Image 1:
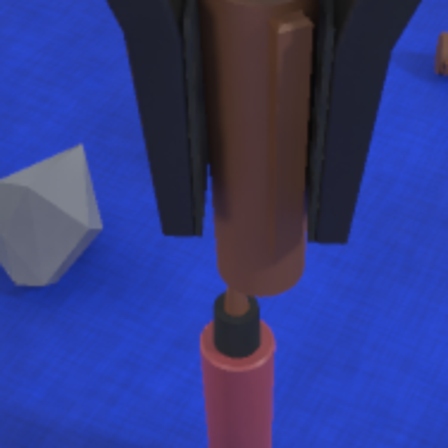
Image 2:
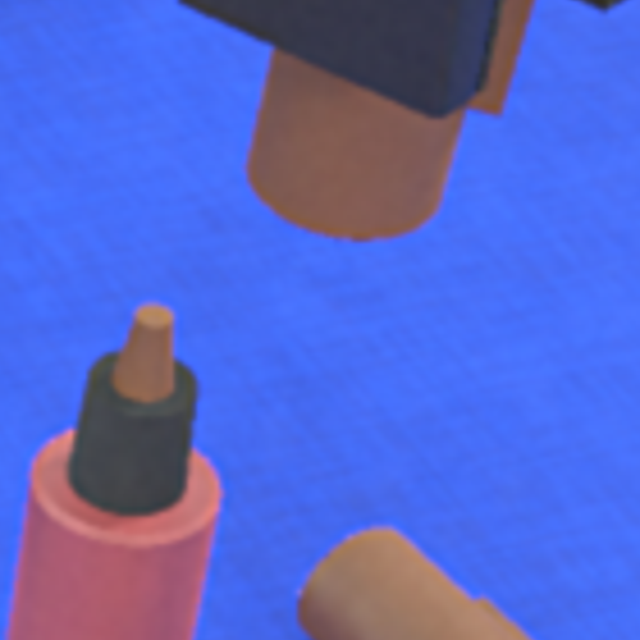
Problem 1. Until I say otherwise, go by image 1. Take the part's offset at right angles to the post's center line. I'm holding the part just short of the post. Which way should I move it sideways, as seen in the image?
Left.

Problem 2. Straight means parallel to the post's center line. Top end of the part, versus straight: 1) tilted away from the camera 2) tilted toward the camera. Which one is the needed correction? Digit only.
1

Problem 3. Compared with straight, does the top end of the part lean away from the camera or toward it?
toward

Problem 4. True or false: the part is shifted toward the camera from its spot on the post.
True

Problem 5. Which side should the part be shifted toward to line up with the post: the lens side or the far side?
the far side

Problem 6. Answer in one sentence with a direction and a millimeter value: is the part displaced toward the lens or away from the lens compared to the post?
It is displaced 11 mm toward the lens.
